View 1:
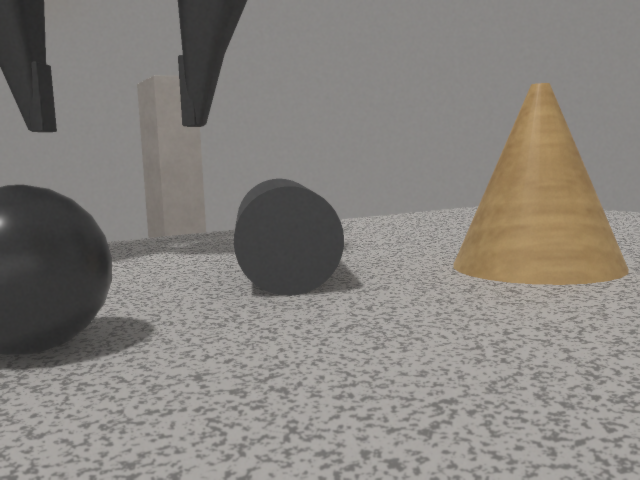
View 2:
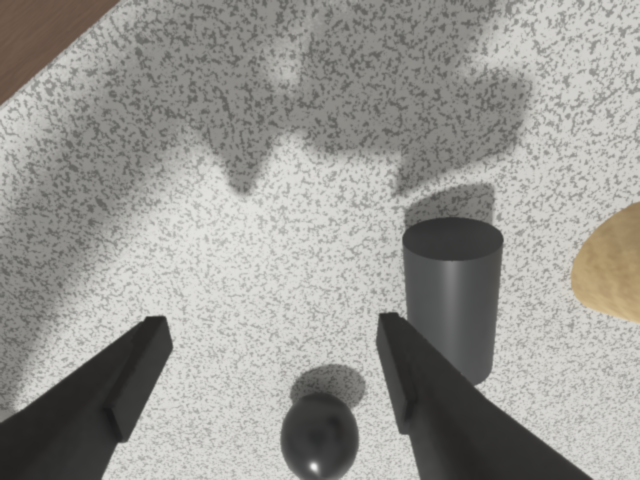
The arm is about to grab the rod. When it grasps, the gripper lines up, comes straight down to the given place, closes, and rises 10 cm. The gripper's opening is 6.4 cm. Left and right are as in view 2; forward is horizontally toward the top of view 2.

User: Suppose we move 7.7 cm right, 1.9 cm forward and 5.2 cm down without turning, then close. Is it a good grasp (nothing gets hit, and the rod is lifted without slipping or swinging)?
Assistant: No
